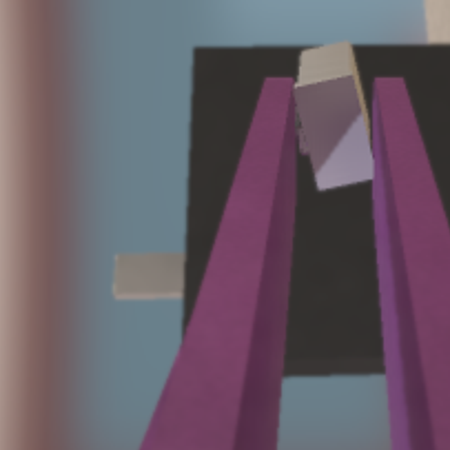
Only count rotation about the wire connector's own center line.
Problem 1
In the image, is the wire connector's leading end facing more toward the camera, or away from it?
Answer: Away

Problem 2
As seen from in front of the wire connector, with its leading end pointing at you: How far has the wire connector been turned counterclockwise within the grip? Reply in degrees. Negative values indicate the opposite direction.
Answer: -13

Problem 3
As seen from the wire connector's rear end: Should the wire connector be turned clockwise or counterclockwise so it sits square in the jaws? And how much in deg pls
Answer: 13° clockwise

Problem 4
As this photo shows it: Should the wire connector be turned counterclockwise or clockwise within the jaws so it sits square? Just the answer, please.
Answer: Clockwise

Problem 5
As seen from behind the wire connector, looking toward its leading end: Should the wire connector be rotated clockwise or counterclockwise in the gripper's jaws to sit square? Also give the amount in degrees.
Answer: 13° clockwise
